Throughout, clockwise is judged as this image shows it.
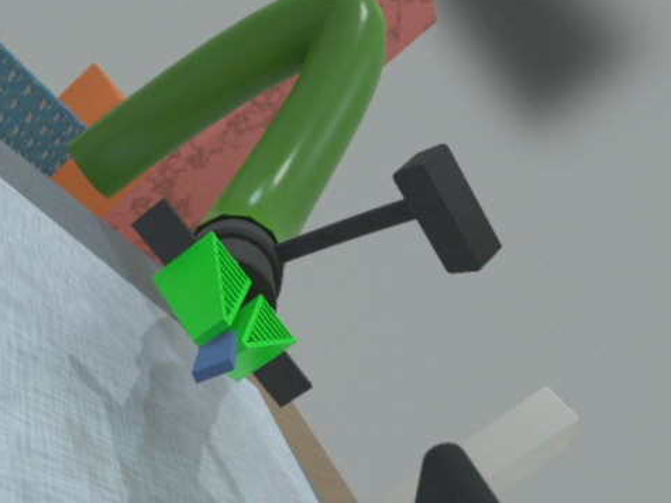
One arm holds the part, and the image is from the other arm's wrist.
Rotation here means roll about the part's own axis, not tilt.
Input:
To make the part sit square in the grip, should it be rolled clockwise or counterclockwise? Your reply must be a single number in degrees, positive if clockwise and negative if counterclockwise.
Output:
-15
